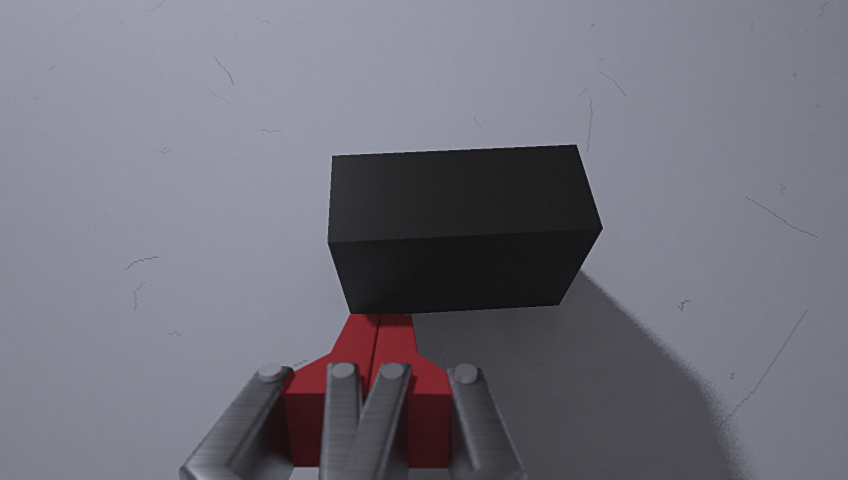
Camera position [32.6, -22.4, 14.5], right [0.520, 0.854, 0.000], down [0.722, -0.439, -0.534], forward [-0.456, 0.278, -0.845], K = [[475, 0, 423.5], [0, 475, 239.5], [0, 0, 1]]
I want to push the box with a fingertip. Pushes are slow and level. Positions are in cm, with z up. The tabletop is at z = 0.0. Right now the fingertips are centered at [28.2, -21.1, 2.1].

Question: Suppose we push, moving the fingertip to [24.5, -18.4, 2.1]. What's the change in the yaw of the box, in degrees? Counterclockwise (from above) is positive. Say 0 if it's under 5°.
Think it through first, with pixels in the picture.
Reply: The push goes from [381, 346] to [399, 209].
In the picture, it goes mostly up.
The center of mass is at [455, 237].
The push's line passes left of the center of mass.
Pushing up, left of the center of mass, turns it clockwise.
Answer: -43
